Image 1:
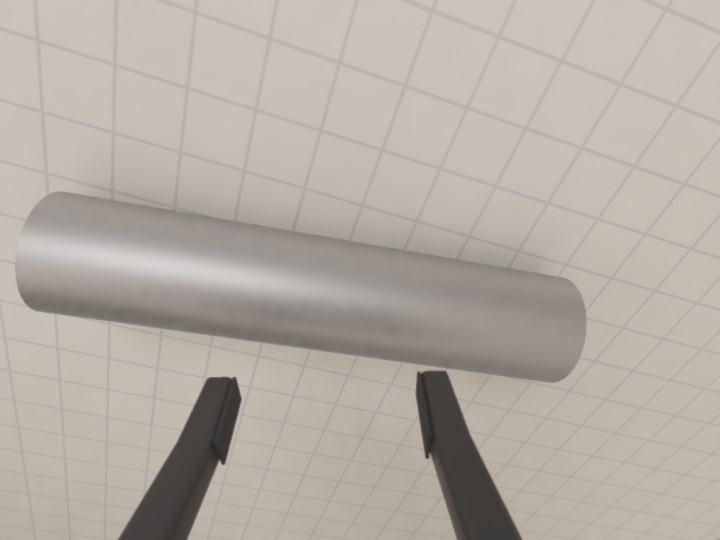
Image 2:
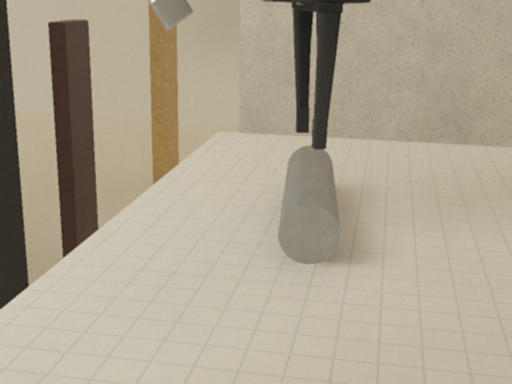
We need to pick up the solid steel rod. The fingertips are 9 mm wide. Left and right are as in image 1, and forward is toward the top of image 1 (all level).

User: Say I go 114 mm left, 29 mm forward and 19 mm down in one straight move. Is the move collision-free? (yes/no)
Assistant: yes
